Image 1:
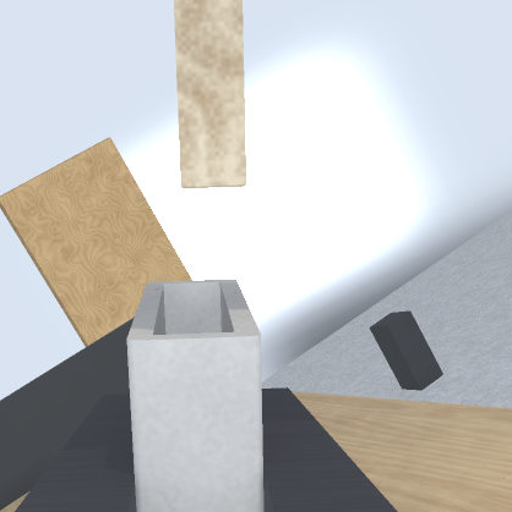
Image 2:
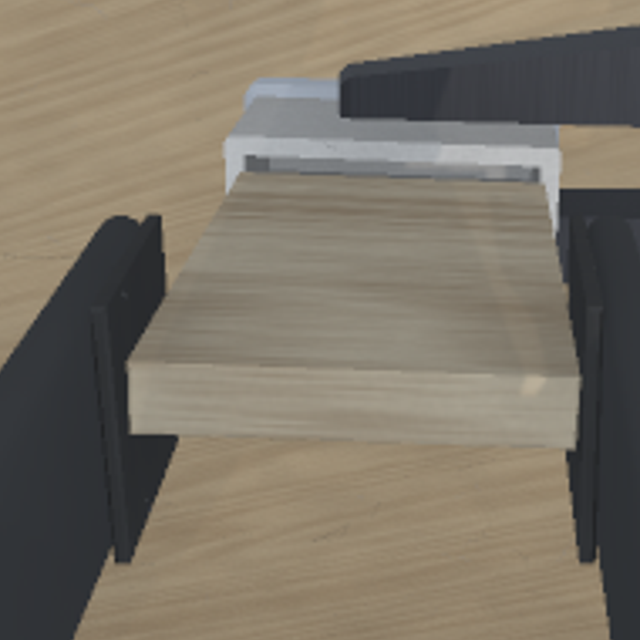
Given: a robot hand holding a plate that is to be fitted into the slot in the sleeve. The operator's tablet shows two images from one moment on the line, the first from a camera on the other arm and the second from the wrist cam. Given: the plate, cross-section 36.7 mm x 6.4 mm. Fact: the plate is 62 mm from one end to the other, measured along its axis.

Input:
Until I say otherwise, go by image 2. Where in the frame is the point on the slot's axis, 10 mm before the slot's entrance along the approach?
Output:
(387, 212)

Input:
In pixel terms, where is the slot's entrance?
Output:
(392, 191)

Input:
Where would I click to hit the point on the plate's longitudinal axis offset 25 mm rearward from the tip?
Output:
(380, 266)

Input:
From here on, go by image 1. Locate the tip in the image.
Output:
(209, 184)

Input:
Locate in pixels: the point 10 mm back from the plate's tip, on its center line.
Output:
(206, 95)

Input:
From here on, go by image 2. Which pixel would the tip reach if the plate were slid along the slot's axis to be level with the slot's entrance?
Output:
(397, 173)

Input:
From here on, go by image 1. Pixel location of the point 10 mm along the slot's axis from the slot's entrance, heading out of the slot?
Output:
(189, 221)

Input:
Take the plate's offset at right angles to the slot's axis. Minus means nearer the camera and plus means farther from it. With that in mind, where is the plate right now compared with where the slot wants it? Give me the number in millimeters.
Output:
-1 mm

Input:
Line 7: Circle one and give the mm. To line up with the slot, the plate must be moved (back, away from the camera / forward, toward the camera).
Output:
Back, away from the camera, 1 mm

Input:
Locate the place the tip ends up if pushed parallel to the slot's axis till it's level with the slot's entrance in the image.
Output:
(212, 303)

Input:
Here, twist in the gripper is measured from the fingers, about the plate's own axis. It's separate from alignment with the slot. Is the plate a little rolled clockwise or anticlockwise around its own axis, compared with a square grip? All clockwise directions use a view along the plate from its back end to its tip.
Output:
Clockwise

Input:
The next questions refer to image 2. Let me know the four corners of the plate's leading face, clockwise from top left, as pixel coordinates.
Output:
(240, 171), (544, 183), (542, 233), (240, 222)

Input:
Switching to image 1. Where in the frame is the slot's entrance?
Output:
(192, 303)

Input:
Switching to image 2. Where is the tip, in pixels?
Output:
(392, 202)

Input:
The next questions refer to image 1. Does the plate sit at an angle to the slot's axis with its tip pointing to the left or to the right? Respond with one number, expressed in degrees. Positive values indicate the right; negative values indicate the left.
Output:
0

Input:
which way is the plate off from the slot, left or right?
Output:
right

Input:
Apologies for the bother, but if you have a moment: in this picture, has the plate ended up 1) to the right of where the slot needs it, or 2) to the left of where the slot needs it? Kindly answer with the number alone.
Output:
1

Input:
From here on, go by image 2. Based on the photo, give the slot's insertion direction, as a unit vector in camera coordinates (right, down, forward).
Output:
[0.00, -0.31, 0.95]
